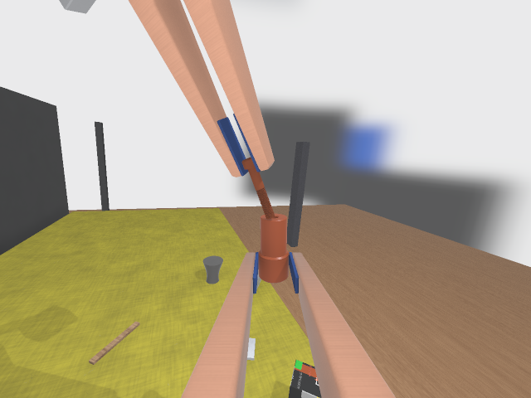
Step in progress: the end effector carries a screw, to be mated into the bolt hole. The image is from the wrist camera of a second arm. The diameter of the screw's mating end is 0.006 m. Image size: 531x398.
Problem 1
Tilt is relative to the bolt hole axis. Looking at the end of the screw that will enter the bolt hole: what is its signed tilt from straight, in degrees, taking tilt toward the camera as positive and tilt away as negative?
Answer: -8°
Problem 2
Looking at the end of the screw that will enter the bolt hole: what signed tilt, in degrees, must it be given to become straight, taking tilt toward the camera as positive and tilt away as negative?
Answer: 8°
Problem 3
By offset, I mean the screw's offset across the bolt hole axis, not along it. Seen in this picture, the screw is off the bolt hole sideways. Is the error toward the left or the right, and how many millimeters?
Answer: Toward the left, 2 mm
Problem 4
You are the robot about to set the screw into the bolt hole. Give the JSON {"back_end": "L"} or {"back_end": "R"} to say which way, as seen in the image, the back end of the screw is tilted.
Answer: {"back_end": "L"}
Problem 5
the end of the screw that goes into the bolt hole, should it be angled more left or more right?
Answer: left
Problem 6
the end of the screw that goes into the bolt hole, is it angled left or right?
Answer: right
